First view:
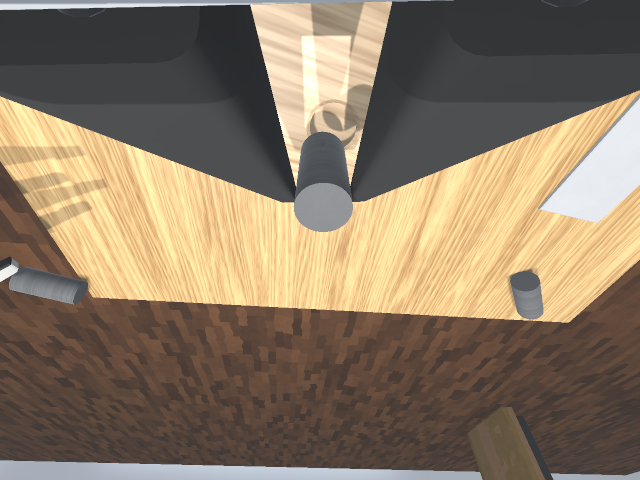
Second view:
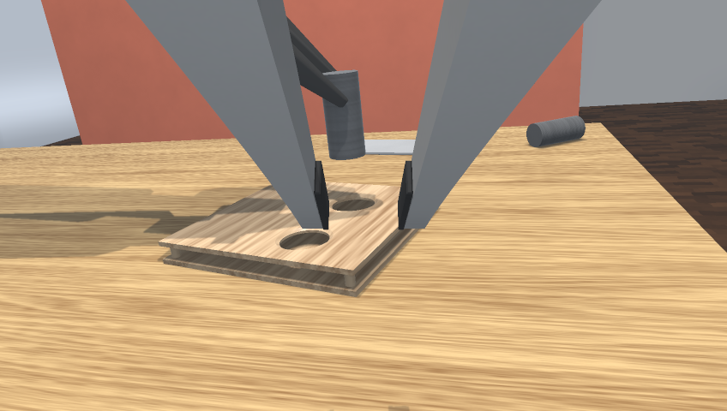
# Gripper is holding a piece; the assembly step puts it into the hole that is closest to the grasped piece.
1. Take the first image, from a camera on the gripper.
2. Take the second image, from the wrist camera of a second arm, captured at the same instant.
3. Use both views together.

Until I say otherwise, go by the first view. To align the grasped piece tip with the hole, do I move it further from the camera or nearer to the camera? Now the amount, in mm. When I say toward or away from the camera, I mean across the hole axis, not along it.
nearer, 0.7 mm
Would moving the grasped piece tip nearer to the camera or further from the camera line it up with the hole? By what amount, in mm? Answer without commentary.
nearer, 0.7 mm
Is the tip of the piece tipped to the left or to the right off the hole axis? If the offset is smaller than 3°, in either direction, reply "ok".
ok
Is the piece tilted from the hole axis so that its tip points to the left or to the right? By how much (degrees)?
0.0°
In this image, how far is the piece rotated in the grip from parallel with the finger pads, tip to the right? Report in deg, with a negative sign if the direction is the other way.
0.0
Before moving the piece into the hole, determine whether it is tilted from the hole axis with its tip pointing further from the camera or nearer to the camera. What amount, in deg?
0.0°
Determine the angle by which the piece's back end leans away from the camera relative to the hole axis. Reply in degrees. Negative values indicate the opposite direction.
0.0
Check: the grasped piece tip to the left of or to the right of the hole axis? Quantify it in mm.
left, 6.2 mm
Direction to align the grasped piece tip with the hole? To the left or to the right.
right
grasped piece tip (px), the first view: [322, 153]
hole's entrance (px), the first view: [333, 128]
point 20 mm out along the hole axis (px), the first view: [334, 142]
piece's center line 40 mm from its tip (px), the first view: [323, 197]
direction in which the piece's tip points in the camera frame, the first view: [0.00, -0.65, 0.76]
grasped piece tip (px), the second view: [347, 155]
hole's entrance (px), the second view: [353, 202]
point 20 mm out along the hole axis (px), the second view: [349, 171]
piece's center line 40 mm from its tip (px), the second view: [340, 86]
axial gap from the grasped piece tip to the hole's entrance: 31.9 mm
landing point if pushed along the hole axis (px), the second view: [353, 205]
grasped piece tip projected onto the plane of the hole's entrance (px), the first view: [322, 130]
